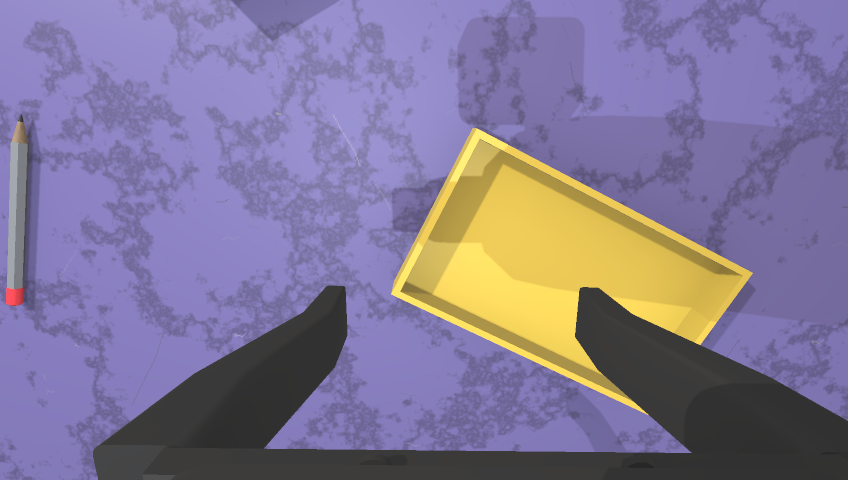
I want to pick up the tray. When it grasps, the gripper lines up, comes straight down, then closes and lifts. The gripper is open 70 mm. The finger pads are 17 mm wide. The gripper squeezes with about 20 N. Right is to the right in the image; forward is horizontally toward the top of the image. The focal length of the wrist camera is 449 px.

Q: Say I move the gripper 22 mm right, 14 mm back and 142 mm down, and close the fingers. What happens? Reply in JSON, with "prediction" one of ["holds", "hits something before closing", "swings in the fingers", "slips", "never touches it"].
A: {"prediction": "hits something before closing"}

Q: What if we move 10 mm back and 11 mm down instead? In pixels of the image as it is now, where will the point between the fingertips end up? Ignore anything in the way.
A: (458, 326)

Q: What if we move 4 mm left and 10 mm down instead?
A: (447, 300)
